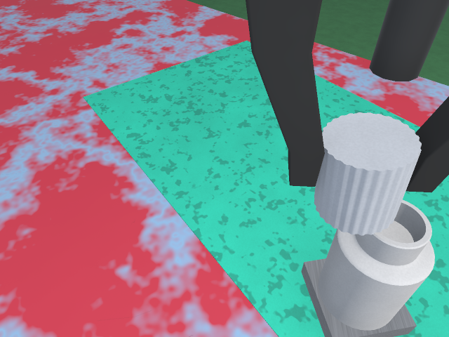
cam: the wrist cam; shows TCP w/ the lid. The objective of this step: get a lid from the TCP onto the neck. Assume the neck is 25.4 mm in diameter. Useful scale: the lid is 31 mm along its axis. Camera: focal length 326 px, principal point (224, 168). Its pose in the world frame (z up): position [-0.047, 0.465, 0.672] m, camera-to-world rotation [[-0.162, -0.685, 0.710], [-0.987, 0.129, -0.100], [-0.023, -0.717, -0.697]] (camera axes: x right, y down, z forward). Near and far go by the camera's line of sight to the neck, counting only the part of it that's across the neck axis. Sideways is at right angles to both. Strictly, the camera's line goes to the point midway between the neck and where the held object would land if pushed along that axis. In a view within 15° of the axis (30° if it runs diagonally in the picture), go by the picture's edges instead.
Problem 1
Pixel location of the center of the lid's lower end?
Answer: (353, 203)
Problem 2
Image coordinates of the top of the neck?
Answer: (396, 220)
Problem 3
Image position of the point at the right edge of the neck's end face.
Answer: (430, 235)
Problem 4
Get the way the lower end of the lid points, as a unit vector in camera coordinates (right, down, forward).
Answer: [0.12, 0.72, 0.68]
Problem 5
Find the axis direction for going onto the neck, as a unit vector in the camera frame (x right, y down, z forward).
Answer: [0.02, 0.72, 0.70]
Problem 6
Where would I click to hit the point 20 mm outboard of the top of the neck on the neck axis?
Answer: (416, 185)
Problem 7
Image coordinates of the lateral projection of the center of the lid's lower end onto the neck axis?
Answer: (404, 207)
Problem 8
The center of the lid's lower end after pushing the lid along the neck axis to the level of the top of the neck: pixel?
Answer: (348, 216)
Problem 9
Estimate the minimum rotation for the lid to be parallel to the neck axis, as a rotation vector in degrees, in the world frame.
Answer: [5, -2, 0]
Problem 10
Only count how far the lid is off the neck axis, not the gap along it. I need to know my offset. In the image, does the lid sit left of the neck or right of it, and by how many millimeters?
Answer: Left of it, 16.1 mm
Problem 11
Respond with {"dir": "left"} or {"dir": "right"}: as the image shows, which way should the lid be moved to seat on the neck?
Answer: {"dir": "right"}
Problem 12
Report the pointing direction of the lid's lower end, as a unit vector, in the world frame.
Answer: [-0.03, -0.09, -1.00]
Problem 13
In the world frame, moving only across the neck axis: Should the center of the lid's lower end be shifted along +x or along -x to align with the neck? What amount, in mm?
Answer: -x, 5.3 mm
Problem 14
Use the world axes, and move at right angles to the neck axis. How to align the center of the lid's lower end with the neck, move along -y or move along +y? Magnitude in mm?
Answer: -y, 17.5 mm
